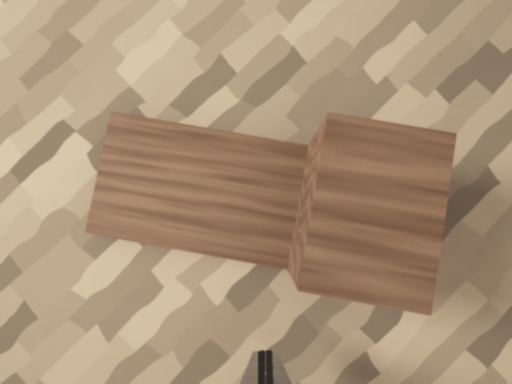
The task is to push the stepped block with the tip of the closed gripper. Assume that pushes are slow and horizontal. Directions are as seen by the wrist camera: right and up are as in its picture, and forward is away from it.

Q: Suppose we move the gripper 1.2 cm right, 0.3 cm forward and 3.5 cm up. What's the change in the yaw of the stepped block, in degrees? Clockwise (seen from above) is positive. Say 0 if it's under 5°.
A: 0

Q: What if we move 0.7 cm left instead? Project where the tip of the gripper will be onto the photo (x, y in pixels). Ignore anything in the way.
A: (247, 357)

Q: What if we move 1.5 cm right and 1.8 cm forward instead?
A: (298, 338)

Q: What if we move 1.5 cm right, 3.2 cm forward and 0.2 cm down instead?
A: (296, 330)
